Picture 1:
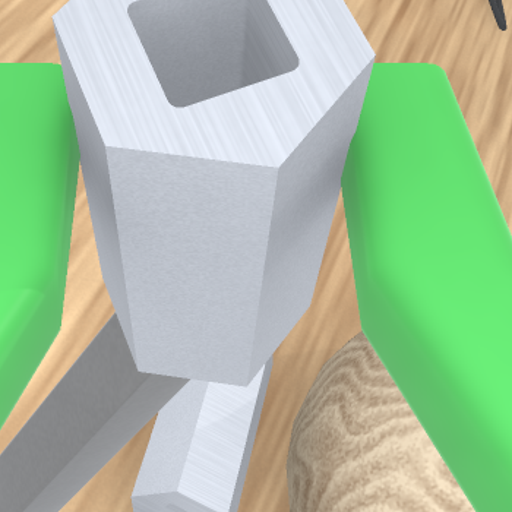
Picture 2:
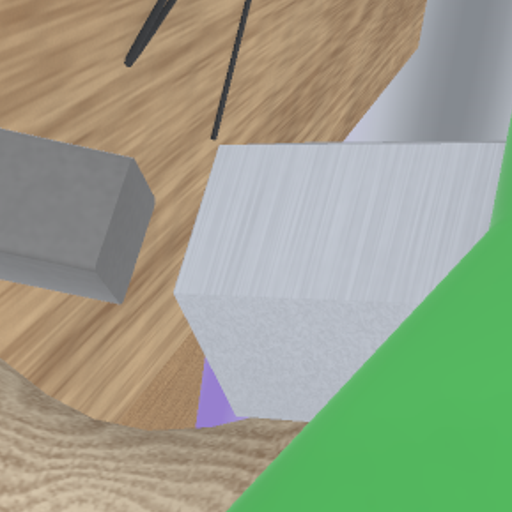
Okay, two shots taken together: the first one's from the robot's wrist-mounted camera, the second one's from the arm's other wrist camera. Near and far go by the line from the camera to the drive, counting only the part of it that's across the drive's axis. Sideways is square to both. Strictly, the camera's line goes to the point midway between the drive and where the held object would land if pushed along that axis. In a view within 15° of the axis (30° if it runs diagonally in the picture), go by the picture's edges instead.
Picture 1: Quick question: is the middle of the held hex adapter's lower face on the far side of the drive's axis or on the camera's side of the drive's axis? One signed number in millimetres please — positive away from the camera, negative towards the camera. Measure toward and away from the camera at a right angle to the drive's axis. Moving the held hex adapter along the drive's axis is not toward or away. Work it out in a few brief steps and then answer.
Picture 1: leading end at [205, 292], drive at [165, 332]
Picture 2: leading end at [273, 273], drive at [127, 233]
Let g be the gap along the axis, d the offset away from picture 1's camera, and s the offset to the right in picture 1
s ≈ 0.3 mm
In picture 1 it looks 6.2 mm out along the axis: 0.63 g + 0.78 d = 6.2
In picture 2 it looks 11.0 mm out along the axis: 0.96 g + 0.27 d + 0.06 s = 11.0
Solving: g = 11.9 mm, d = -1.7 mm
Final answer: -1.7
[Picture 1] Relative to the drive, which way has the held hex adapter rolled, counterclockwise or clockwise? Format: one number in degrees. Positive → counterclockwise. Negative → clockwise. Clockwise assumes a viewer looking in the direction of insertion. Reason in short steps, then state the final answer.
Across its leading end, its midline runs from [120, 324] to [288, 262]
Matched to the drive, that would run from [120, 326] to [287, 260]
So it's rolled about 1° clockwise
Final answer: -1
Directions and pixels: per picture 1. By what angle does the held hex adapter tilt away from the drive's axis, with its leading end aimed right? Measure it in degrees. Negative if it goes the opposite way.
+15
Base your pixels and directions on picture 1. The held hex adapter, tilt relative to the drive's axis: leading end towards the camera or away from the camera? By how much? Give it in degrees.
Away, 24°
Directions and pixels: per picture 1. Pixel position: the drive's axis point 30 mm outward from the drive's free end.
[291, 192]
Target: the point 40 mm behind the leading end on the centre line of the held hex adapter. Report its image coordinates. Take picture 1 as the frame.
[210, 96]
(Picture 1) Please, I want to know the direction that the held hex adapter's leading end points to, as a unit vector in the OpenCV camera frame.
[0.00, 0.50, 0.87]
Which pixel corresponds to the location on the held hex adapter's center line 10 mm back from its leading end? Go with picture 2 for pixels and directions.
[384, 277]
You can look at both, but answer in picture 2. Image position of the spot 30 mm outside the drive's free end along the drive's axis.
[502, 314]
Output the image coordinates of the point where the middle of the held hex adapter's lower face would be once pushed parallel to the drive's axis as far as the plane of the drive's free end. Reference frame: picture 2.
[119, 240]
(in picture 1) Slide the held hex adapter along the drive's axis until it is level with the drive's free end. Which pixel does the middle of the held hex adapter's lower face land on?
[161, 341]
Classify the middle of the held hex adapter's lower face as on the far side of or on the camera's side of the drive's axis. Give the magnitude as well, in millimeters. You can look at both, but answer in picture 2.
Camera's side, 1.4 mm
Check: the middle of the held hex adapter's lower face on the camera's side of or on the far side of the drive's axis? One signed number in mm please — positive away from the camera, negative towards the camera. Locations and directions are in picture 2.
-1.4
